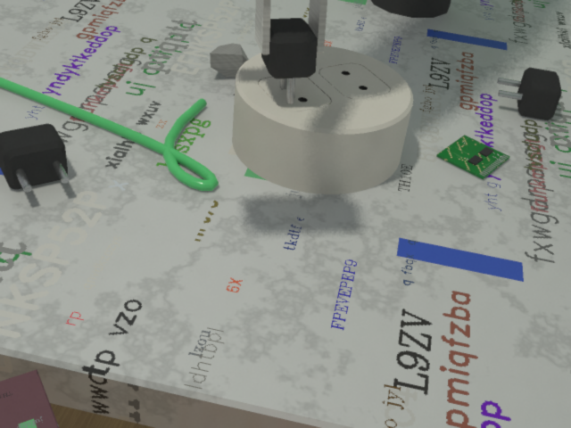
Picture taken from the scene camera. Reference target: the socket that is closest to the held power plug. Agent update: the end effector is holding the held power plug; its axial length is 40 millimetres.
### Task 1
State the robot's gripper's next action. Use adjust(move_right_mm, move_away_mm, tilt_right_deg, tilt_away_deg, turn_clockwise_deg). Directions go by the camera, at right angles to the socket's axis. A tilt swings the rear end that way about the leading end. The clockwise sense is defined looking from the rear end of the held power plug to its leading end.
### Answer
adjust(4.0, 7.3, 4, -4, -17)
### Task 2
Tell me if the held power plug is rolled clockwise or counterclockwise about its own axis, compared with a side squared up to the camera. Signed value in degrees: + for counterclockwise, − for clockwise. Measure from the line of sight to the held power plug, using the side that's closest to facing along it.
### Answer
+12.6
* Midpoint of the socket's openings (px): (294, 91)
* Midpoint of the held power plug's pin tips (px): (286, 95)
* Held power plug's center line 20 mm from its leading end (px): (288, 61)
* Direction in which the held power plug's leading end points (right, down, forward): [-0.03, 0.82, 0.57]
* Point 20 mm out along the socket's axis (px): (298, 59)
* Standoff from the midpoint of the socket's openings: 1.1 mm
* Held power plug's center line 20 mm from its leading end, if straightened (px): (290, 63)
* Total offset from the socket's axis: 8.3 mm
